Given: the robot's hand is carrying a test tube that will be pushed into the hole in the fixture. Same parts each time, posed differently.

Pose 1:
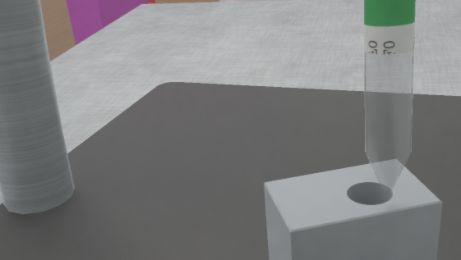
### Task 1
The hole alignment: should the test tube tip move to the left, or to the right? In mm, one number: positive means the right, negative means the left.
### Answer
-6

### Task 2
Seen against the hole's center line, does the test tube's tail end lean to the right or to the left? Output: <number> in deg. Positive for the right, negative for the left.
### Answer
-2

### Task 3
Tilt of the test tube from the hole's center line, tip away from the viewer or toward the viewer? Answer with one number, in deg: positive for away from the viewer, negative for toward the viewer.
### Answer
-6

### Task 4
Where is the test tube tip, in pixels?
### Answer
[387, 187]

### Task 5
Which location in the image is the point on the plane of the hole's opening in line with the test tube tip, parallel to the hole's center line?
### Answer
[386, 202]

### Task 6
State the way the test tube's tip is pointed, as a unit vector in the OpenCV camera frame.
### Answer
[0.08, 0.92, 0.39]

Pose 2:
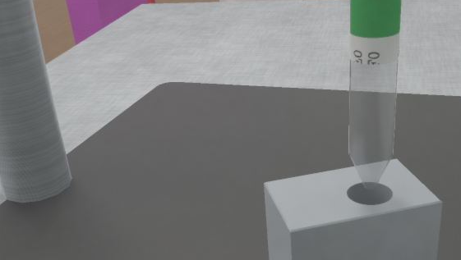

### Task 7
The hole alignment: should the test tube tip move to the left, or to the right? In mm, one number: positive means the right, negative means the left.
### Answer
0

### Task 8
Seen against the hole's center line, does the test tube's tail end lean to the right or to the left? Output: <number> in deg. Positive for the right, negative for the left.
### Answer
0

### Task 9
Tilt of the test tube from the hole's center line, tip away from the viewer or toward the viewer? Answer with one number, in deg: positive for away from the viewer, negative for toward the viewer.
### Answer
0

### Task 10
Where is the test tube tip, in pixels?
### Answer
[369, 186]

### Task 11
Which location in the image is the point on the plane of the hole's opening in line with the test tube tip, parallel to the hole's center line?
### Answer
[369, 193]

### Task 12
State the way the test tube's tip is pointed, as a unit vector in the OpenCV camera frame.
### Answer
[0.07, 0.87, 0.48]

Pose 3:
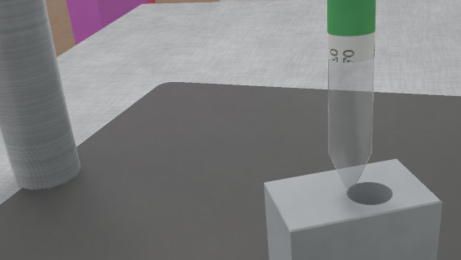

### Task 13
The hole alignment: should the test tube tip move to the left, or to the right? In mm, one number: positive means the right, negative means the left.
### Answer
8

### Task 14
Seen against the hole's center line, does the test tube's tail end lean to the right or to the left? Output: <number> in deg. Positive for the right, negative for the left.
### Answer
0

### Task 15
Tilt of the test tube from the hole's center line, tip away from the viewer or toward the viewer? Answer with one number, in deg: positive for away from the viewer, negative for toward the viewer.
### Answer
-4

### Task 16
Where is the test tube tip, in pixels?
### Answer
[349, 186]

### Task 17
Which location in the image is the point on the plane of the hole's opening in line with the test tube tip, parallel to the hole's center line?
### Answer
[349, 190]

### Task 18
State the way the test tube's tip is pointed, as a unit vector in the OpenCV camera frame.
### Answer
[0.06, 0.90, 0.43]

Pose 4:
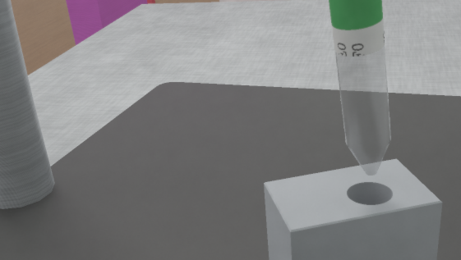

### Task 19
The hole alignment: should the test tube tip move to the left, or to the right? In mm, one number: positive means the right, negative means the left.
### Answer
0

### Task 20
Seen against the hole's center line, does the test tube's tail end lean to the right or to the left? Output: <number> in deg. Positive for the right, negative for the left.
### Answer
-6

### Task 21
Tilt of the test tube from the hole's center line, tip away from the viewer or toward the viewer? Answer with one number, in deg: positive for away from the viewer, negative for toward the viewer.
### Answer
6

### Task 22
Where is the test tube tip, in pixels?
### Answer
[371, 172]

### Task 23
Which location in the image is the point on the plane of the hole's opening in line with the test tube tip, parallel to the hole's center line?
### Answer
[370, 193]

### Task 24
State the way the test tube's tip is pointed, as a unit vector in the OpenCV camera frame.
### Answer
[0.19, 0.81, 0.56]

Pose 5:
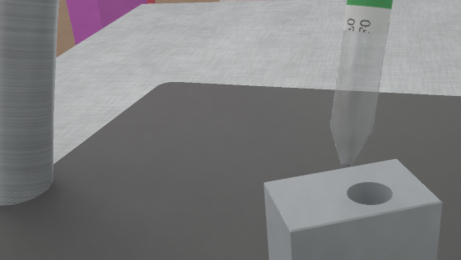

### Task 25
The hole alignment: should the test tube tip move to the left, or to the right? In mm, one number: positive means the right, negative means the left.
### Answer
9

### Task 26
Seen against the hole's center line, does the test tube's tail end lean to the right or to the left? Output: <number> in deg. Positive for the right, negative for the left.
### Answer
7

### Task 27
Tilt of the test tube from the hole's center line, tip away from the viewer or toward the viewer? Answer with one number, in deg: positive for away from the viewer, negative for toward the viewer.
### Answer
-14

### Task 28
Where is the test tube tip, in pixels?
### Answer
[345, 165]

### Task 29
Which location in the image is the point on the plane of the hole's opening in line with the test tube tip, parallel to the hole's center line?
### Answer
[345, 182]

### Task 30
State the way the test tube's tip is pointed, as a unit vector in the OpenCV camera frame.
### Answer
[-0.10, 0.96, 0.27]

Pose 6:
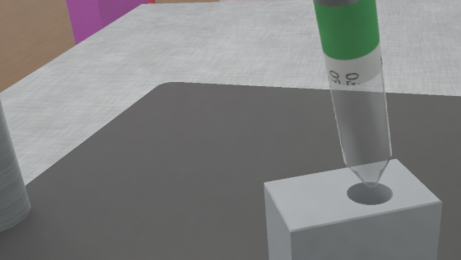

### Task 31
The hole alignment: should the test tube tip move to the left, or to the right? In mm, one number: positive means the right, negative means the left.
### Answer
-1

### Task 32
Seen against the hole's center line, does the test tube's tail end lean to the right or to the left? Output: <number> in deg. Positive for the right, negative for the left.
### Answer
-7

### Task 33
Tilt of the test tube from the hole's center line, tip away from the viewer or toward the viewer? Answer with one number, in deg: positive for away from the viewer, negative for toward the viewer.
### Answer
18

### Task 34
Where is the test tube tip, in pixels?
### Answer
[371, 183]

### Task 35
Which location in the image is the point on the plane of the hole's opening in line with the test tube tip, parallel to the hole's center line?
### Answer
[370, 211]

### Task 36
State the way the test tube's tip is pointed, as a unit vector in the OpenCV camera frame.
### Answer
[0.24, 0.67, 0.70]

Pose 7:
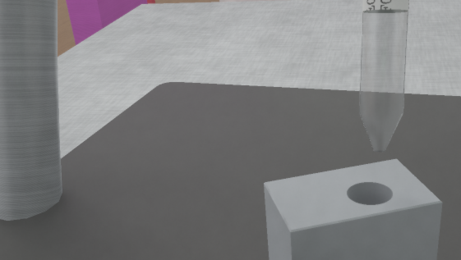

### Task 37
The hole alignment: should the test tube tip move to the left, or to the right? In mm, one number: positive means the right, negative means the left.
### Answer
-3

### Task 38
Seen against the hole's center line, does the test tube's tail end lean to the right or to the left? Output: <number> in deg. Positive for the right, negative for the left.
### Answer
0

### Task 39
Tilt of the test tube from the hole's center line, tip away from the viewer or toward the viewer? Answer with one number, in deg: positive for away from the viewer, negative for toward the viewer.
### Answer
-18

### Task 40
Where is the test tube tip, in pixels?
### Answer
[379, 151]

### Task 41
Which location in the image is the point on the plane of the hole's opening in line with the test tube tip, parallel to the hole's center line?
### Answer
[377, 187]

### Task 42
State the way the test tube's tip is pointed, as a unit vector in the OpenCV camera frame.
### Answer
[0.00, 0.98, 0.20]

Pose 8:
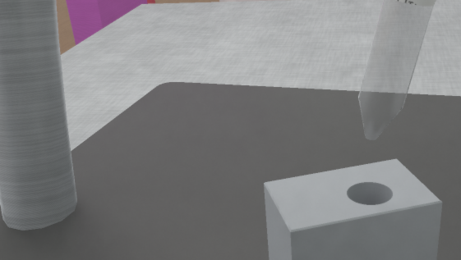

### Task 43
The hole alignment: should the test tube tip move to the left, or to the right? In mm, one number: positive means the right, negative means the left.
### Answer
0

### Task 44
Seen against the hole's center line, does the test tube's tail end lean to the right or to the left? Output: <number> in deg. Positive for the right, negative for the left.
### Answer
13

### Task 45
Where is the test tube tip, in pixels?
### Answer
[370, 137]

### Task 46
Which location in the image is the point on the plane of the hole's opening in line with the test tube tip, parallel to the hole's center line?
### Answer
[368, 189]

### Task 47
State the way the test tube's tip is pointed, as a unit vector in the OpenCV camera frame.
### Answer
[-0.15, 0.86, 0.50]
